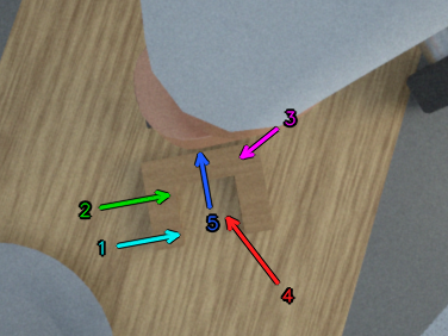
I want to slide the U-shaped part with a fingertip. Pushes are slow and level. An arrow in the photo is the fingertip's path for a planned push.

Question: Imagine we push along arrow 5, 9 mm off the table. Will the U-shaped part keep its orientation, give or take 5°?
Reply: Yes.
